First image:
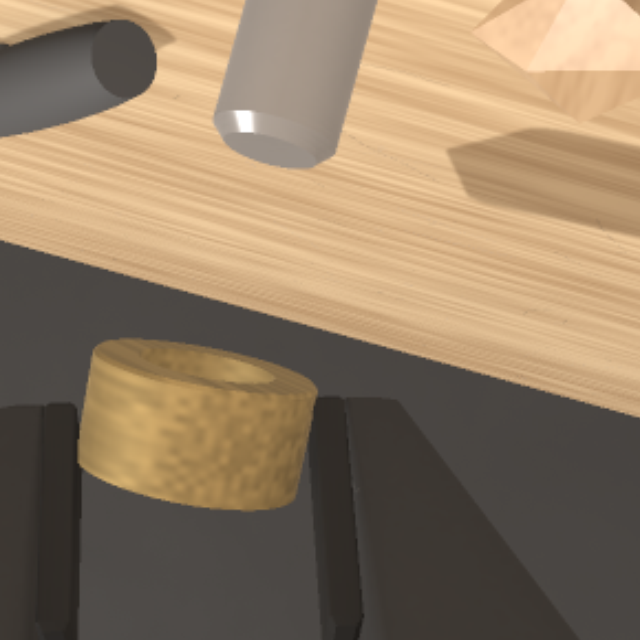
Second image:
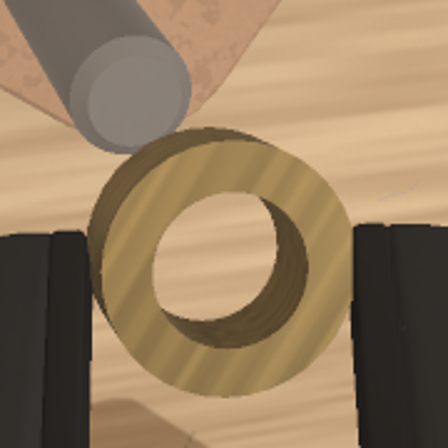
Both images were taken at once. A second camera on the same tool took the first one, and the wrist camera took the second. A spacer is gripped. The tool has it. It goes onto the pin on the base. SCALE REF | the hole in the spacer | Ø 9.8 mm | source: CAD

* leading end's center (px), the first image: (206, 365)
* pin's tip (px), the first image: (269, 151)
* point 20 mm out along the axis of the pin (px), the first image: (197, 412)
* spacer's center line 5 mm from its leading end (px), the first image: (193, 433)
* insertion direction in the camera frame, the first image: [0.27, -0.96, 0.02]
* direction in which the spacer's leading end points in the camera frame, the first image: [0.18, -0.94, -0.28]
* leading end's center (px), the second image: (205, 248)
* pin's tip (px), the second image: (135, 101)
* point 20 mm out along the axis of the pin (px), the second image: (215, 220)
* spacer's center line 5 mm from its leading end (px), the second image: (220, 262)
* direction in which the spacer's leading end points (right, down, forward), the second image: [-0.19, -0.24, 0.95]
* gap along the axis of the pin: 16.9 mm
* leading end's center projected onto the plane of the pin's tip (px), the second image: (139, 146)
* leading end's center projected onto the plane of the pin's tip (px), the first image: (270, 135)
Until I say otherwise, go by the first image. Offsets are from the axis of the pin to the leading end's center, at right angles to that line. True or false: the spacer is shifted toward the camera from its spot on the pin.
True
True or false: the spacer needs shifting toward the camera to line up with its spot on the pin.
False
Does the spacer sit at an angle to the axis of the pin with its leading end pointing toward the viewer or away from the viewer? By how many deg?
toward, 17°
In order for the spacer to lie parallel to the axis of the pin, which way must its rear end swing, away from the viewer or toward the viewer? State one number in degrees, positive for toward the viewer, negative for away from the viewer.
17
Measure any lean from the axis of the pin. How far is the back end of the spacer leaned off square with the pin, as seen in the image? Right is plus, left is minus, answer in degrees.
5°
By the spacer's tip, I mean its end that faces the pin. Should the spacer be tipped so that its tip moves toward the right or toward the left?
Its tip should move toward the right.
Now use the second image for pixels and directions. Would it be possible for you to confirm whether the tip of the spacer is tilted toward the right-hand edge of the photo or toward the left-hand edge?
It is tilted toward the right-hand edge.
